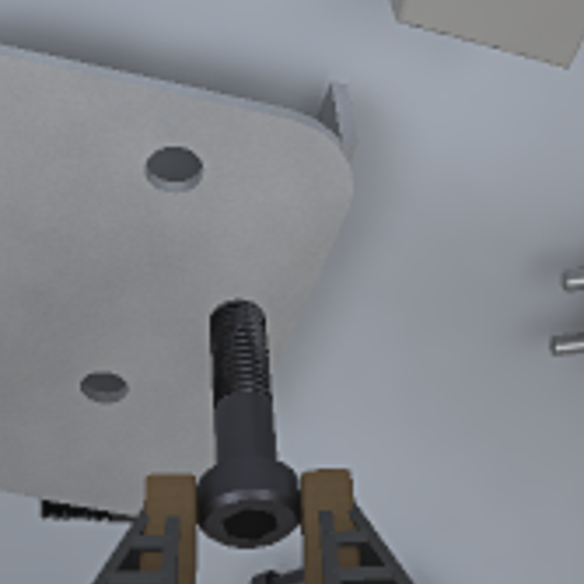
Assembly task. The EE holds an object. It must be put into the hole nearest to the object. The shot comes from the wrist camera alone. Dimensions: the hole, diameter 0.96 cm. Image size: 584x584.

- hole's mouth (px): [174, 170]
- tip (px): [237, 318]
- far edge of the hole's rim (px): [174, 193]
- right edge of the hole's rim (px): [203, 170]
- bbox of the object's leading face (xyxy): [209, 298, 264, 336]
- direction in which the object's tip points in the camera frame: [0.02, -0.56, 0.82]
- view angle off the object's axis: 45.2°
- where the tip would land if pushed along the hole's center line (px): [233, 181]
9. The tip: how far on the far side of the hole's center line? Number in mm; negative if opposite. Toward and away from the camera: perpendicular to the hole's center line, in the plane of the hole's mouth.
2.3
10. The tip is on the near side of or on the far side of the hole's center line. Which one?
far side
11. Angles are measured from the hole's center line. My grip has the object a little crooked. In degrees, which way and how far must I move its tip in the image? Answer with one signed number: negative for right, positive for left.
-2.0°
